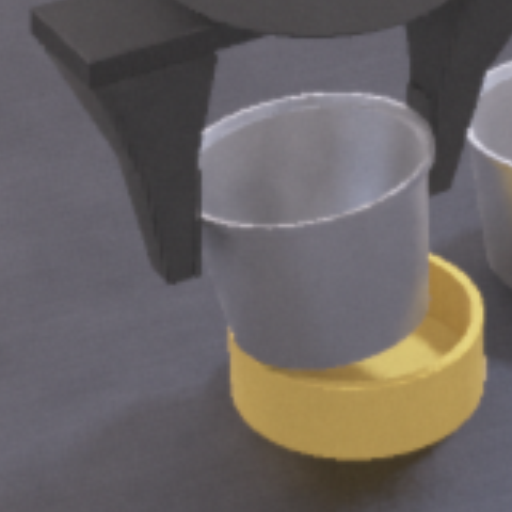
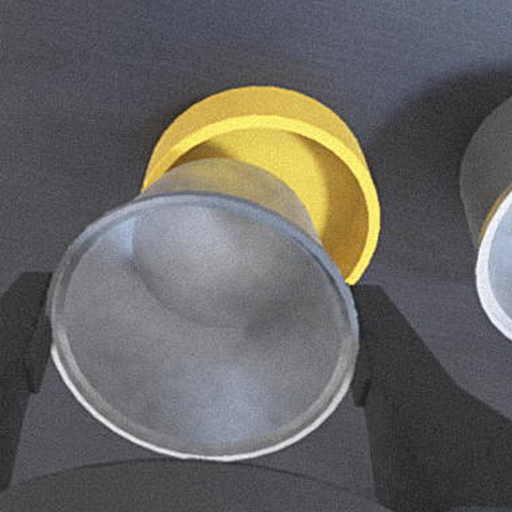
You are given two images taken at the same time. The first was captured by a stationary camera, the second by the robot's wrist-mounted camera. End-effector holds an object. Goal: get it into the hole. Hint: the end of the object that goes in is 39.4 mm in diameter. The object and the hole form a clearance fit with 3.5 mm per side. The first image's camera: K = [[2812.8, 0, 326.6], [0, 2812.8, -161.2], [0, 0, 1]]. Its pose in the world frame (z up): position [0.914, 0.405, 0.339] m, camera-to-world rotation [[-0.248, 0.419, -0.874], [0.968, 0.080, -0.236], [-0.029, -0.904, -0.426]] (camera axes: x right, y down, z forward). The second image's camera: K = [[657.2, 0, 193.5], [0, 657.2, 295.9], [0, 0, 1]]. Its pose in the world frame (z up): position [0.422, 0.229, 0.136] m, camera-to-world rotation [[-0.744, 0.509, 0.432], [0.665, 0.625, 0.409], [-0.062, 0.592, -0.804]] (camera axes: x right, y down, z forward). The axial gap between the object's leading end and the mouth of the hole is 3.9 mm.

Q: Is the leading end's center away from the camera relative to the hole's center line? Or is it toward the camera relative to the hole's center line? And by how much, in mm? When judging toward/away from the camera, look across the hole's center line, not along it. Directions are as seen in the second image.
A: 1.8 mm away
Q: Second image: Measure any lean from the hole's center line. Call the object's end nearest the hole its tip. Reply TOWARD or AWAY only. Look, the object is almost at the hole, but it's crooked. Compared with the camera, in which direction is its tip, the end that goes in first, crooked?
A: AWAY
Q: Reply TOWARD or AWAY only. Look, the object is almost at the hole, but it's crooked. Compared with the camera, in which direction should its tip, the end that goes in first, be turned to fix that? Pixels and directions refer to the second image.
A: TOWARD
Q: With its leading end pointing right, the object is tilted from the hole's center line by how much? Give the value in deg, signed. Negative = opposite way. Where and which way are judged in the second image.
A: 4.5
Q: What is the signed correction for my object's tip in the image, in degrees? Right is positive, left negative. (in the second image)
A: -4.5°
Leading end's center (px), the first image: [330, 312]
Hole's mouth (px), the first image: [355, 311]
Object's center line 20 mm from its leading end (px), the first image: [313, 224]
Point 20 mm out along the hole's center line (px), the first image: [352, 225]
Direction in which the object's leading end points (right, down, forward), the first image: [0.16, 0.91, 0.38]
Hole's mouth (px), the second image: [256, 232]
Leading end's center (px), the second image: [220, 250]
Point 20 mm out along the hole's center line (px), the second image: [257, 288]
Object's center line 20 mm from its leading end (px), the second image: [208, 297]
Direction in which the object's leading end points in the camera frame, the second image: [0.14, -0.50, 0.86]
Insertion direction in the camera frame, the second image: [0.06, -0.59, 0.80]
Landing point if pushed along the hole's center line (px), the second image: [221, 240]
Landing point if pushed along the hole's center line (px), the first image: [330, 328]
